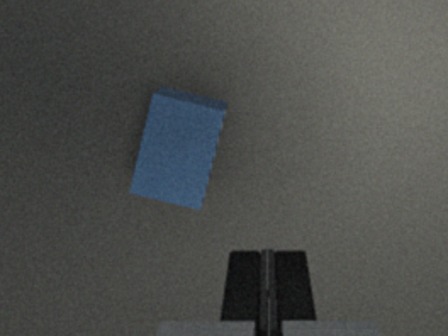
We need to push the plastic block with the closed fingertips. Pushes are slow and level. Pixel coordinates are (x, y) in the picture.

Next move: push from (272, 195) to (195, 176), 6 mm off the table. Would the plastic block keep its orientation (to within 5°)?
No
